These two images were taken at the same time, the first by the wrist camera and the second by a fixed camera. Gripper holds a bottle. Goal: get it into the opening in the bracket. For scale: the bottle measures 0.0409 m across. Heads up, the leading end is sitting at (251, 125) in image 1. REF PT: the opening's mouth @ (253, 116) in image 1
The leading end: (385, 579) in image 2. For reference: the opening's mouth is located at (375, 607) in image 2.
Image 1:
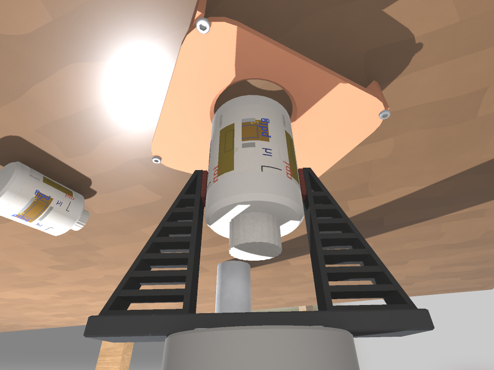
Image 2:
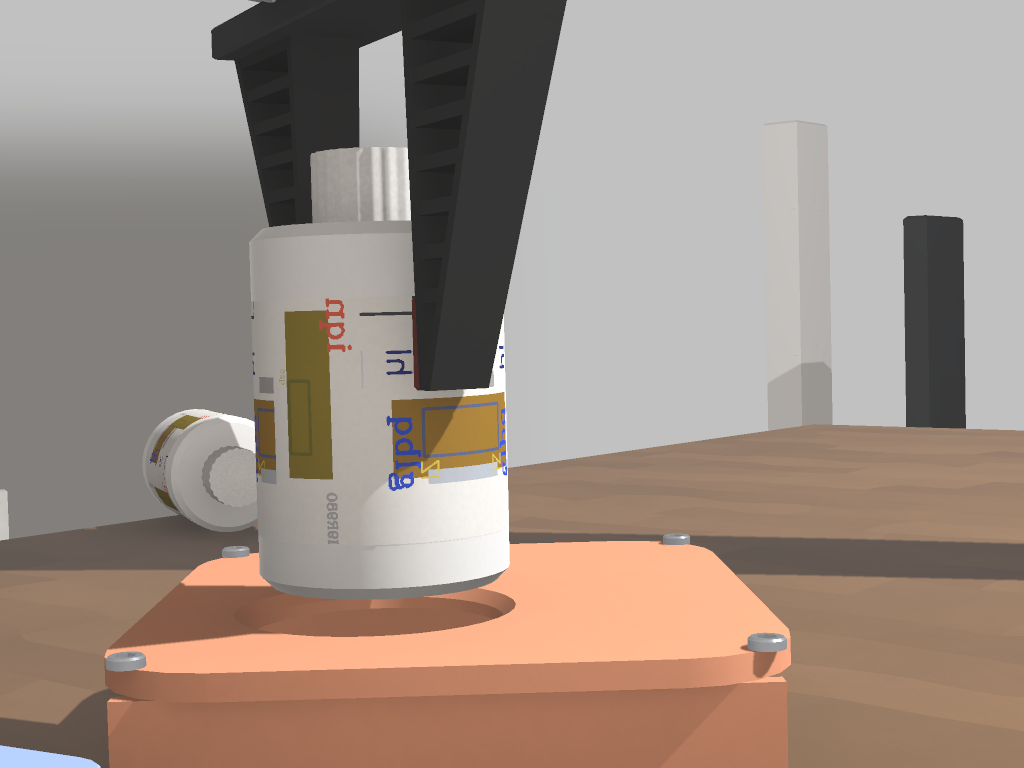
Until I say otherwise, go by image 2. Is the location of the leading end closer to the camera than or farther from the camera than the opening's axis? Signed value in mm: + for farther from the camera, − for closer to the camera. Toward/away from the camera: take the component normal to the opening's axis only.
-1
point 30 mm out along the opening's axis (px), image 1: (255, 160)
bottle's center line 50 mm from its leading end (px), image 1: (253, 207)
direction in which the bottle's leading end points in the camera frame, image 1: [-0.02, -0.83, 0.55]
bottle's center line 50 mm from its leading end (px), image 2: (377, 274)
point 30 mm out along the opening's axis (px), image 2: (370, 426)
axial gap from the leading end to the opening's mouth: 5 mm
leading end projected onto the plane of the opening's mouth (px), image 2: (386, 608)
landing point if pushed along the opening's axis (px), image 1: (250, 118)
